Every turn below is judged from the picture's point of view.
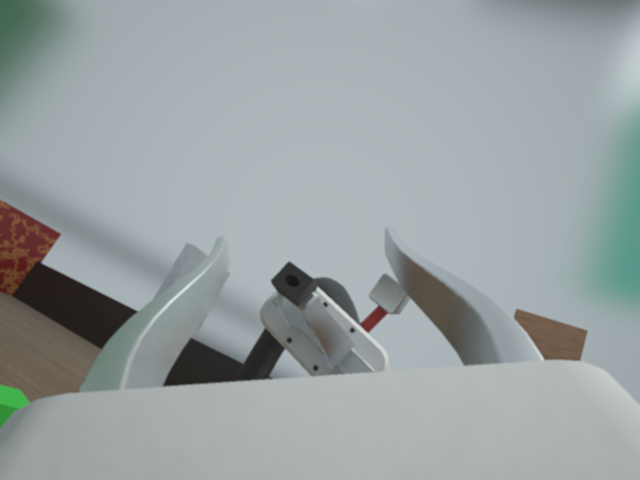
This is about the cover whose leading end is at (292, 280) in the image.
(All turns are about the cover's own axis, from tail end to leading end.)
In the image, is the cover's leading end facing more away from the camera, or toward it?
toward

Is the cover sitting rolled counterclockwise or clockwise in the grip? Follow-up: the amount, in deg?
6.4° counterclockwise
